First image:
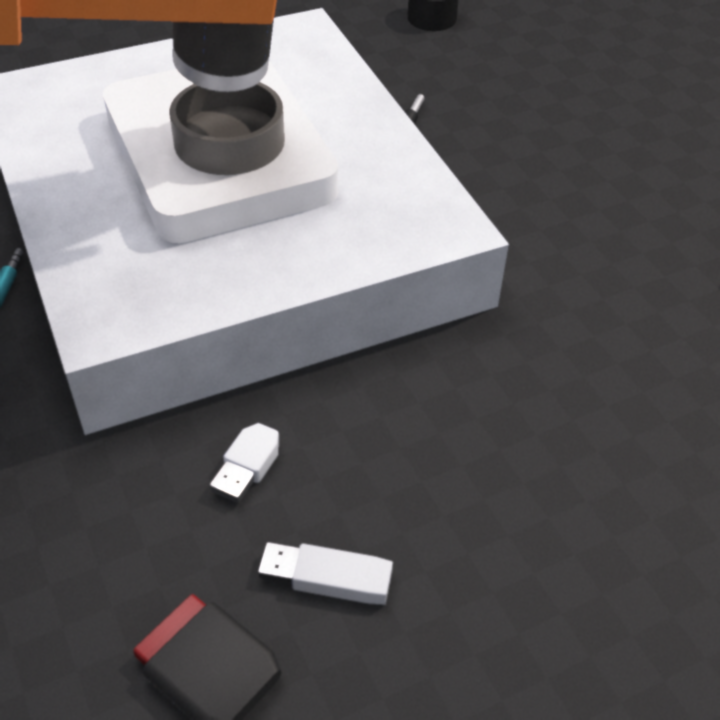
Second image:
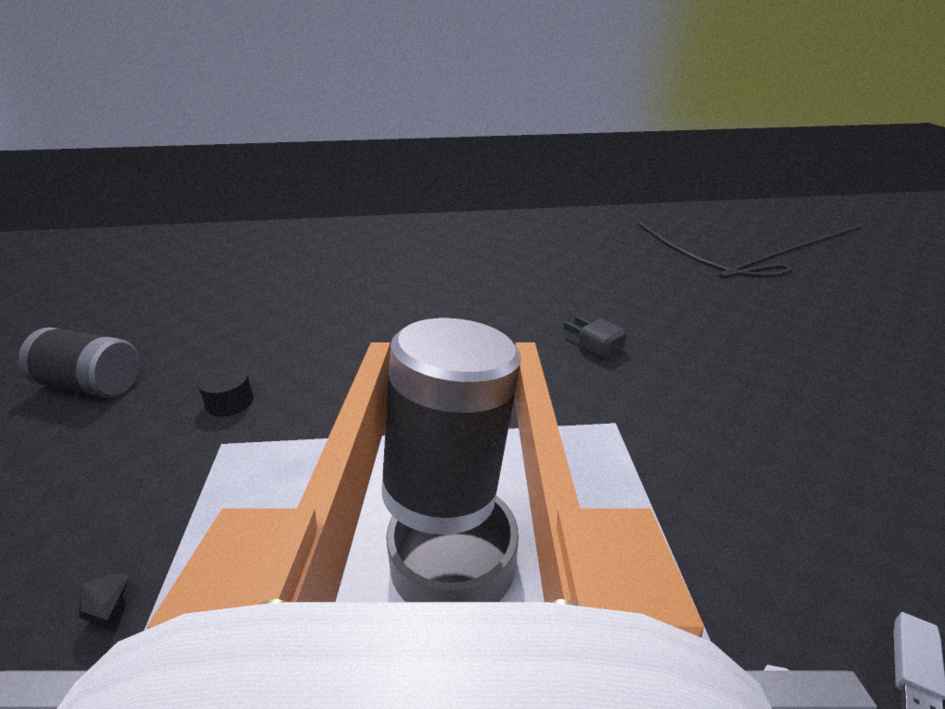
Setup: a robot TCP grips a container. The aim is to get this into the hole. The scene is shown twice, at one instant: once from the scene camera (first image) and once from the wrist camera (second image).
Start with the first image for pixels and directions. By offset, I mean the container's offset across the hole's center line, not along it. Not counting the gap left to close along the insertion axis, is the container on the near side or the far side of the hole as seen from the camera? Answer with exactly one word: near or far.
far
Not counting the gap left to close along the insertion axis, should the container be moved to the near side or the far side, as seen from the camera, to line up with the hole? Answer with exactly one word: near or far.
near
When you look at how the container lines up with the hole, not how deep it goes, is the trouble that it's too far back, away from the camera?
Yes
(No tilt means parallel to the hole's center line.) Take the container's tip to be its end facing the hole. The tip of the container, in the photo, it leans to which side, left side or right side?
left
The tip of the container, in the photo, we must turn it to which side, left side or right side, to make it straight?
right
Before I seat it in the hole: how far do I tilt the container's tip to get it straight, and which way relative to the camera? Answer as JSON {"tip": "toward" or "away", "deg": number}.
{"tip": "toward", "deg": 6}
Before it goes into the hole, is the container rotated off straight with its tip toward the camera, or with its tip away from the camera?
It's rotated with its tip away from the camera.
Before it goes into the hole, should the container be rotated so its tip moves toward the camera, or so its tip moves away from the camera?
It should be rotated so its tip moves toward the camera.
